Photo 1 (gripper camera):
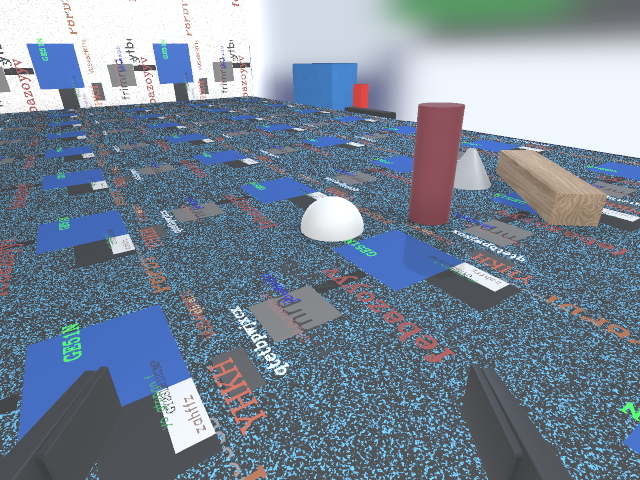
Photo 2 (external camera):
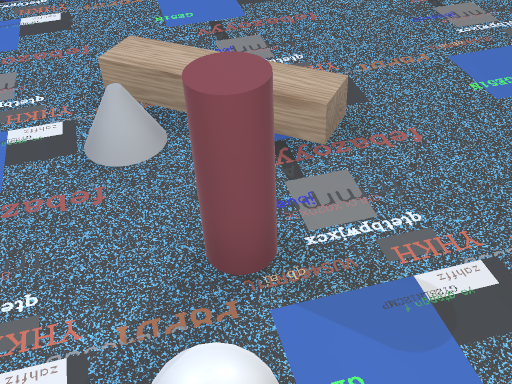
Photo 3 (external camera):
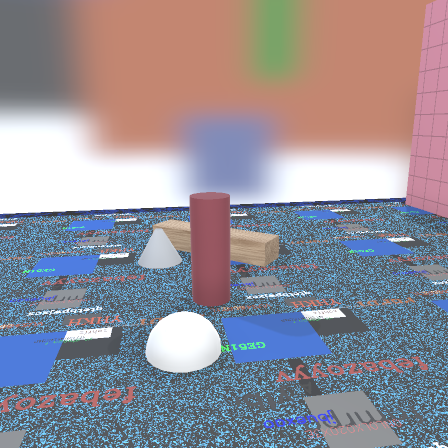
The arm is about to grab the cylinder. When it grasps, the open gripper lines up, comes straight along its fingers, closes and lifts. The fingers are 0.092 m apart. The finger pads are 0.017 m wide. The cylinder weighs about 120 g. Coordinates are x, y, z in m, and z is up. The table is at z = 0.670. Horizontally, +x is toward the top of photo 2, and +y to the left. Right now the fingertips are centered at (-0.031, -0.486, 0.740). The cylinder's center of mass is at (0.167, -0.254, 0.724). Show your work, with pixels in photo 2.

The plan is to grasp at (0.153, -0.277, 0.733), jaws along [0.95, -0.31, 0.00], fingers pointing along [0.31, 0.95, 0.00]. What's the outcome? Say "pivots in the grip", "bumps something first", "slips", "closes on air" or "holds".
Open fingertips: (251, 237) and (307, 120)
Their height above the table: 0.063 m
Way in: clear.
Between the pads: nothing. They close 0.006 m short of it.
Answer: closes on air
